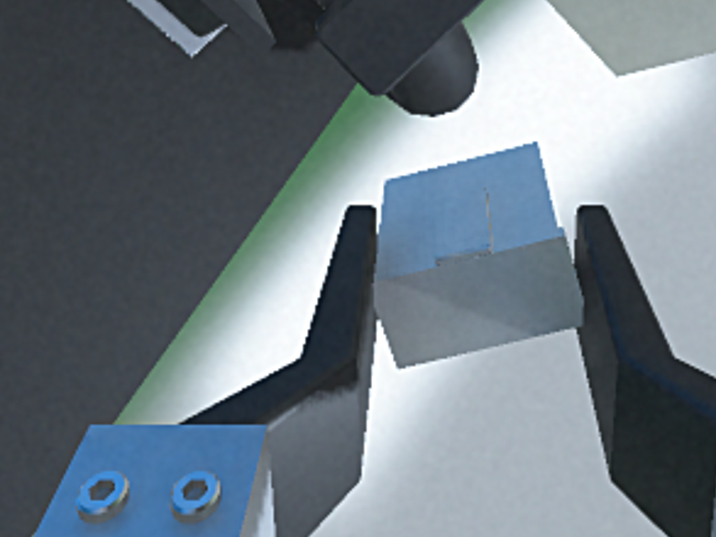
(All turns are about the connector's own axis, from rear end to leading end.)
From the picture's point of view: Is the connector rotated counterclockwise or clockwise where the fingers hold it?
counterclockwise
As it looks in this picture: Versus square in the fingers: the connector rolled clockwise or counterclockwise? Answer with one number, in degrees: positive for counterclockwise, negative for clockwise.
16
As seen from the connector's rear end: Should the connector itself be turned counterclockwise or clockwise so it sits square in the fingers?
clockwise
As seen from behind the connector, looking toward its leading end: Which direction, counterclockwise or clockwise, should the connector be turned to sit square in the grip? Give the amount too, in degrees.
clockwise, 16 deg
